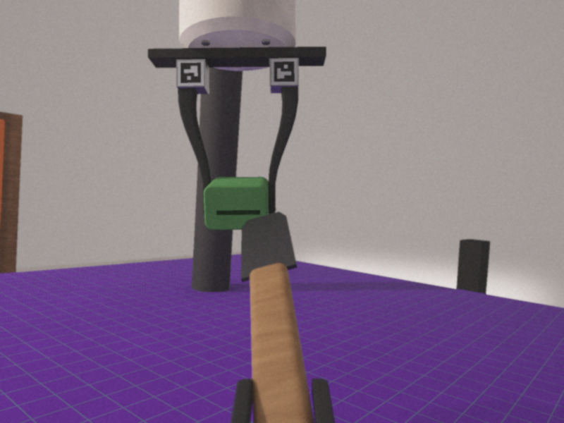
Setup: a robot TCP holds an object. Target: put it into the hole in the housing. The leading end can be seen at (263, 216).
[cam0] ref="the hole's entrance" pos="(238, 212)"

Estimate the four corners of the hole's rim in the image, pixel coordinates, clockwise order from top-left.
(216, 210), (260, 210), (260, 214), (216, 215)
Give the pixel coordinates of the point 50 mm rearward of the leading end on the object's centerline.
(268, 267)
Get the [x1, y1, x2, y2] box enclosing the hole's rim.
[216, 210, 260, 215]
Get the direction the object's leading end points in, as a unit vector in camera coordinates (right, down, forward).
[-0.08, -0.40, 0.91]
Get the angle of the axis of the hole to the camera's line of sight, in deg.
14 degrees
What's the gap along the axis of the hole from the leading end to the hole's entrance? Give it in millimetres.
Unclear when looking along the axis: about 0 to 21 mm. A look from the side would help.
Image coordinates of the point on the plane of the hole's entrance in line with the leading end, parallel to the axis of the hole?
(264, 210)
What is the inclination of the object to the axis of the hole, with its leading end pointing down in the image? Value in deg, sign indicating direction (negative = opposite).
-11
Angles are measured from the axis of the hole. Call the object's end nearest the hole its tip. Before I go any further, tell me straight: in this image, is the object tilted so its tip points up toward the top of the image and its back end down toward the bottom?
Yes
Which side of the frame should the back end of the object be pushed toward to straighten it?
Left
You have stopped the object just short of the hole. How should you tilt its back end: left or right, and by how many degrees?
Left, 4°
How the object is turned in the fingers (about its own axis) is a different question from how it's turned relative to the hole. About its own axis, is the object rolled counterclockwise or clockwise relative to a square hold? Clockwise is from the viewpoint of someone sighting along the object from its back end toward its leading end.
counterclockwise
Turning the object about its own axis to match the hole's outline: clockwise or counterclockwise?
clockwise
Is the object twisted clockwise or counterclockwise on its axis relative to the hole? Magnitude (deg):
counterclockwise, 15 degrees
